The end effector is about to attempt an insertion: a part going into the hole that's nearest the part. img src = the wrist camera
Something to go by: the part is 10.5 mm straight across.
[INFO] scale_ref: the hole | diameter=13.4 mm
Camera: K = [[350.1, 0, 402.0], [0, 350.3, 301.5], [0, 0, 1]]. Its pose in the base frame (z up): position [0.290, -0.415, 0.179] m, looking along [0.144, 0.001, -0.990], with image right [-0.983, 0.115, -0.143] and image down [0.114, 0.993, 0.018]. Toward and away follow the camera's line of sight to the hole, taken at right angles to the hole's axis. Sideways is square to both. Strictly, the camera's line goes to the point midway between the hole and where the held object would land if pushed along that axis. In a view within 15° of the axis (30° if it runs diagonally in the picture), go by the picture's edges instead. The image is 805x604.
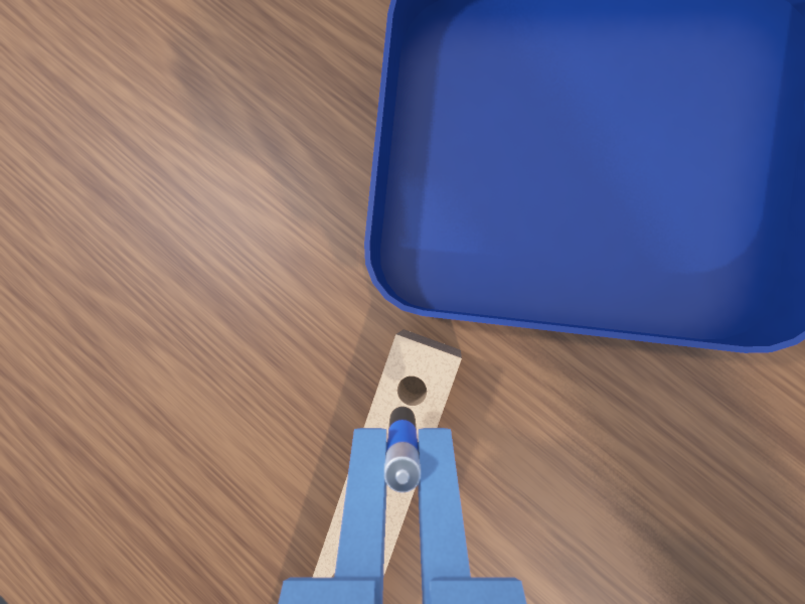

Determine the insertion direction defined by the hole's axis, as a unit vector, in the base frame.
[0.00, 0.00, -1.00]
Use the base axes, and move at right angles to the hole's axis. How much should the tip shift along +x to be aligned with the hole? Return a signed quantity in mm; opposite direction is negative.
-3.2
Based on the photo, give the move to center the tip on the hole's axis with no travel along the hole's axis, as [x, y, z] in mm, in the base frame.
[-3.2, -7.5, 0.0]
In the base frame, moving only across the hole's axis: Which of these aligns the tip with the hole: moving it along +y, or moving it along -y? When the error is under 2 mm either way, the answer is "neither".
-y
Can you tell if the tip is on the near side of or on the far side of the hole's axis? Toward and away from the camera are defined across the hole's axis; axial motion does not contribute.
Far side
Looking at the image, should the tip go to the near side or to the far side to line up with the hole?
Near side
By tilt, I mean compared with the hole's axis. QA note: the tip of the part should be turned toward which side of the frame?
Right
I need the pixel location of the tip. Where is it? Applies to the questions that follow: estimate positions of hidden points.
(402, 418)
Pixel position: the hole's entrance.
(411, 390)
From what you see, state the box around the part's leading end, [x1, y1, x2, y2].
[390, 406, 414, 430]
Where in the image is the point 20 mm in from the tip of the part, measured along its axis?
(402, 439)
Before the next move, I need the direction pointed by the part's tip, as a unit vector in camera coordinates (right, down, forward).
[0.00, -0.04, 1.00]
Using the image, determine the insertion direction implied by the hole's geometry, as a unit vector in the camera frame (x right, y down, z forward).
[0.14, -0.02, 0.99]
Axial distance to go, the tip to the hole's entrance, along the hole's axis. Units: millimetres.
13.5 mm
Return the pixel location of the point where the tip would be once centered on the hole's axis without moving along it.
(408, 399)
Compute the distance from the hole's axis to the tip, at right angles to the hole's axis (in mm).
8.2
